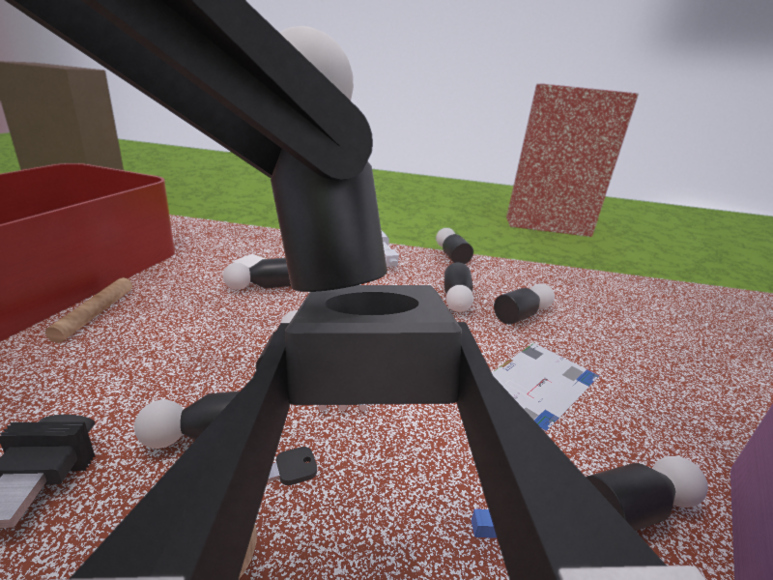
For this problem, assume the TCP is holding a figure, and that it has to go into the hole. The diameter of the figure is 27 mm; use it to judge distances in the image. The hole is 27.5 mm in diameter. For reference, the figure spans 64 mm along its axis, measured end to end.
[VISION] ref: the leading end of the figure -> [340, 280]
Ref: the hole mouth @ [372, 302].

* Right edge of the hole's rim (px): [418, 301]
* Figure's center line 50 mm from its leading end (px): [307, 90]
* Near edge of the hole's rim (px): [374, 315]
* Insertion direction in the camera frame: [0.00, 0.98, 0.22]
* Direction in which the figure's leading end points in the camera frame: [0.14, 0.97, 0.20]
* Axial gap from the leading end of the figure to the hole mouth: 7 mm
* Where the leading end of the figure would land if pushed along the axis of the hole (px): [340, 305]
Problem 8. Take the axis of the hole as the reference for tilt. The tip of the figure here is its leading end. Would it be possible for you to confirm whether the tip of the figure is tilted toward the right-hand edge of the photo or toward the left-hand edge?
It is tilted toward the right-hand edge.
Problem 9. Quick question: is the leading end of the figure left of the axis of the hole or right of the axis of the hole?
Left
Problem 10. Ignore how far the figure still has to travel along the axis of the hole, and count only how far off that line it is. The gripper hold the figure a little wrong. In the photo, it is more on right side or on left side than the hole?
Left side
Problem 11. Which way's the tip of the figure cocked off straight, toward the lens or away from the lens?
Toward
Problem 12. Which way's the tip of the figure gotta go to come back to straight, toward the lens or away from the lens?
Away
